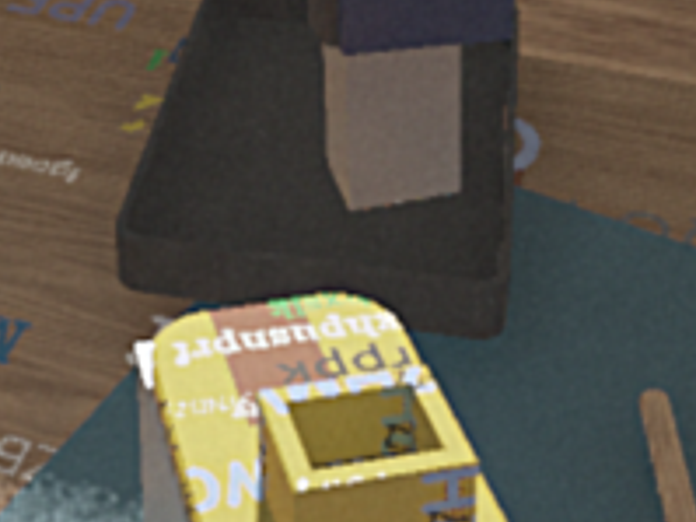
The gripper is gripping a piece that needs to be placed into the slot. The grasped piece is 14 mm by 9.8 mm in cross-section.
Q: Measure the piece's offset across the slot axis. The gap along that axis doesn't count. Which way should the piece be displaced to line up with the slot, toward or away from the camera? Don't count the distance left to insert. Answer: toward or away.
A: toward

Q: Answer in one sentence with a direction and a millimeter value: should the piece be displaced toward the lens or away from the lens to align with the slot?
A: It should be displaced 3.1 mm toward the lens.

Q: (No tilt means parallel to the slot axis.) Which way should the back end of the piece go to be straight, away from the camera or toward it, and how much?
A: Away from the camera, 6 degrees.

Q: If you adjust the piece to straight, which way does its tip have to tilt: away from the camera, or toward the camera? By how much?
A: Toward the camera, 6 degrees

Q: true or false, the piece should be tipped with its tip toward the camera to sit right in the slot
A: true

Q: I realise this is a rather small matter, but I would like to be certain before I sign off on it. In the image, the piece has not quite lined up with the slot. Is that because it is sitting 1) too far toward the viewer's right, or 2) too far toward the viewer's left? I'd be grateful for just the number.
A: 1
